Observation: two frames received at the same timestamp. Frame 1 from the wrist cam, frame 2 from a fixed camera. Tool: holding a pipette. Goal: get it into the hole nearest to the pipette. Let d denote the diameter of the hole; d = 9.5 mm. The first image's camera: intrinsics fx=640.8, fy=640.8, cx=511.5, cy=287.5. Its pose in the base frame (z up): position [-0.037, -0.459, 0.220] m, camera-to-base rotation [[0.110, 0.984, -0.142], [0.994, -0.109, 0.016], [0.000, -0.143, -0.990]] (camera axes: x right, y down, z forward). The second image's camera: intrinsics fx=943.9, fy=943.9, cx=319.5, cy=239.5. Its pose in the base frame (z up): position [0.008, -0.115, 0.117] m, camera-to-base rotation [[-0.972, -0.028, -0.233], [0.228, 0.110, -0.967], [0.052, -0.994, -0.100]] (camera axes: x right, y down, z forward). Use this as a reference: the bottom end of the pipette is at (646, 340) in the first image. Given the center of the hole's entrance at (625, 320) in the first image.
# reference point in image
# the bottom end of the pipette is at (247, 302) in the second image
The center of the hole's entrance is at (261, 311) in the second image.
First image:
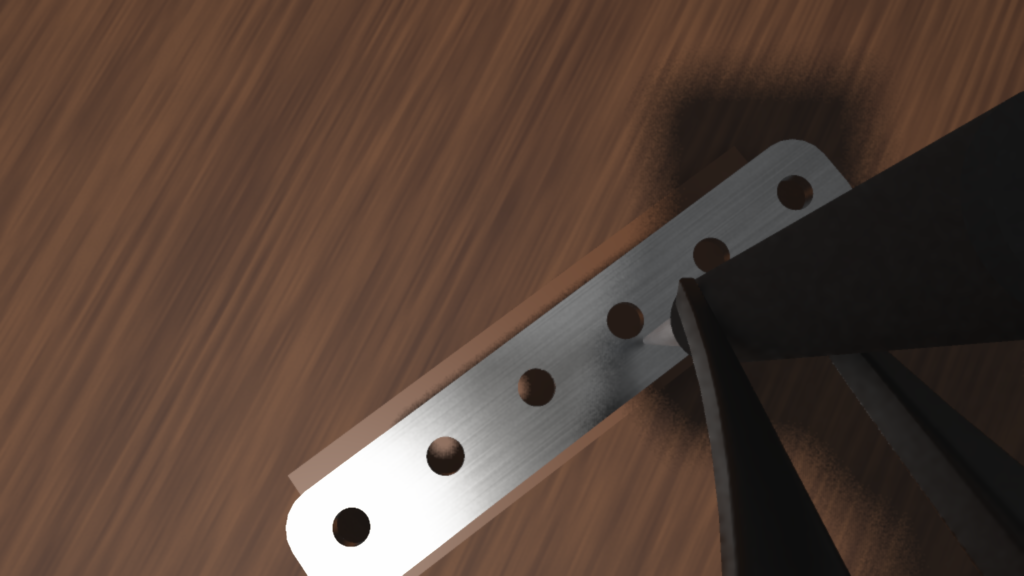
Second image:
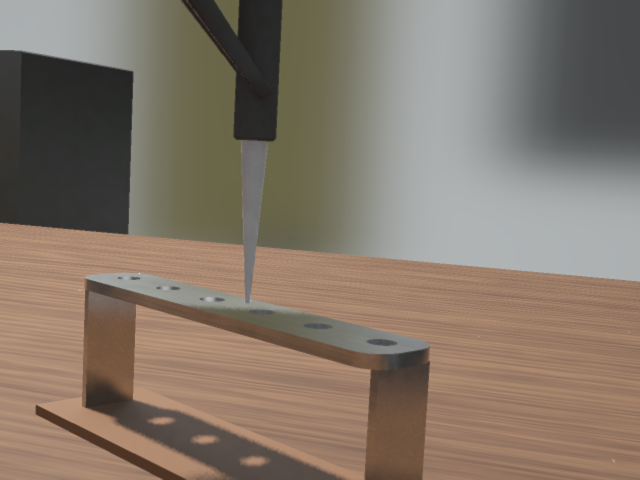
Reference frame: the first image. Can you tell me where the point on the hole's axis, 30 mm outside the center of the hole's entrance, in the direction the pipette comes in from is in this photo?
(650, 307)

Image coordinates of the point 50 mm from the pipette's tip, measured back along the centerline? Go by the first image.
(705, 322)

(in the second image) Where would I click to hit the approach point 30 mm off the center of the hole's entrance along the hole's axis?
(265, 224)

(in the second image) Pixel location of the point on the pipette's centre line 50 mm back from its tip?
(254, 153)

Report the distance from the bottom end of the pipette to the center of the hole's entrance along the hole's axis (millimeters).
3.8 mm

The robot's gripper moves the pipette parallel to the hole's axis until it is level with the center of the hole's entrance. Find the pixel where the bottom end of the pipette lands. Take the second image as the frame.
(246, 313)

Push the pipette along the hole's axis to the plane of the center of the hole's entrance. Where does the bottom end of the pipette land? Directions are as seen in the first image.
(643, 341)

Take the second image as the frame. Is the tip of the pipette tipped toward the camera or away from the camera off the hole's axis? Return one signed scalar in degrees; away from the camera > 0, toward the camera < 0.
-1

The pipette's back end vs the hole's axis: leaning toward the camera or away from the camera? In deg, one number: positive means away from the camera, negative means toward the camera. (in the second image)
1

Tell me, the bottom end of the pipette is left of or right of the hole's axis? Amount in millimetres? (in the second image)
Left, 5.1 mm

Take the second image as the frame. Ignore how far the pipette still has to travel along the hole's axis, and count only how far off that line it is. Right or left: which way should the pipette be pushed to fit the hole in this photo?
It should be pushed to the right.

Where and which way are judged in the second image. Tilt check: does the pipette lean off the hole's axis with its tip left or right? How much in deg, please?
0°

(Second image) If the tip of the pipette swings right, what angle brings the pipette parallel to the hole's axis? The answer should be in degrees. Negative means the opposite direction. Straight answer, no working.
0

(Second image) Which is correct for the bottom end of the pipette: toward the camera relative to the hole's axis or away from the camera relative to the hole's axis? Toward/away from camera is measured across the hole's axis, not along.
Toward

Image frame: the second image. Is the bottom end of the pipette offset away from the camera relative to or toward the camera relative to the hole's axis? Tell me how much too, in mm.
Toward, 4.7 mm

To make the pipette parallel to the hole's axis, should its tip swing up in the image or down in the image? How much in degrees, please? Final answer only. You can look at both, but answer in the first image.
0°
